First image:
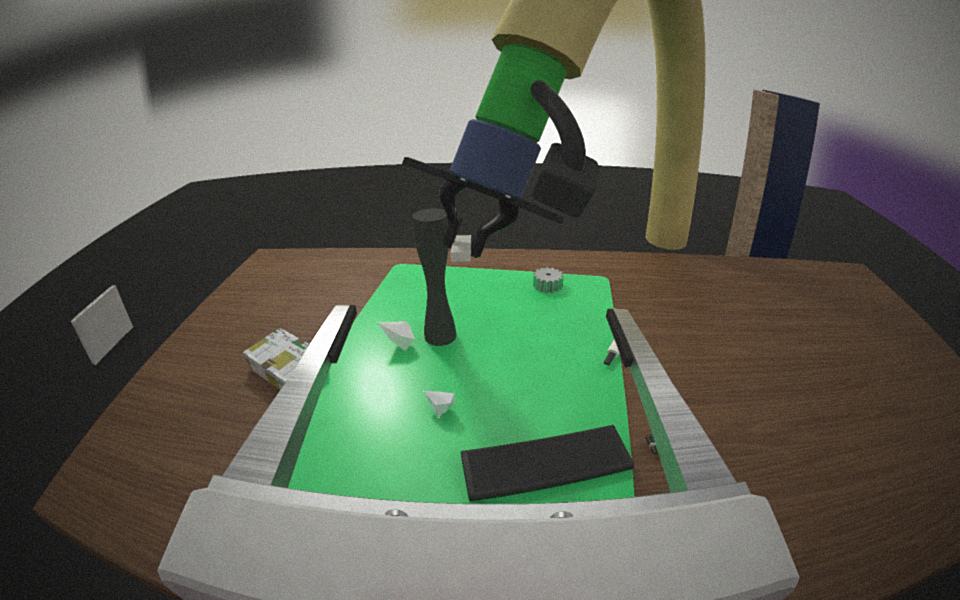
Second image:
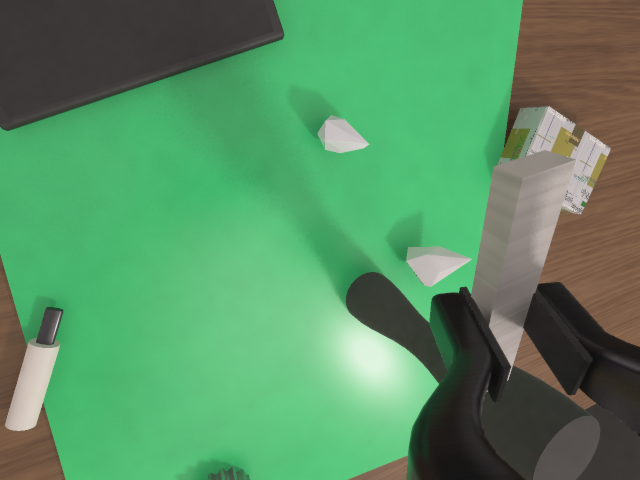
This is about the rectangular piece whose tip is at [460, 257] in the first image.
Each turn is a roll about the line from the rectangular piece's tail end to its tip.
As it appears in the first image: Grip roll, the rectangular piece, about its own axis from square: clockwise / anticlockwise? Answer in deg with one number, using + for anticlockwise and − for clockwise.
23
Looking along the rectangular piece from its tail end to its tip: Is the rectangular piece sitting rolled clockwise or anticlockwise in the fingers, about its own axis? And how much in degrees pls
23° clockwise
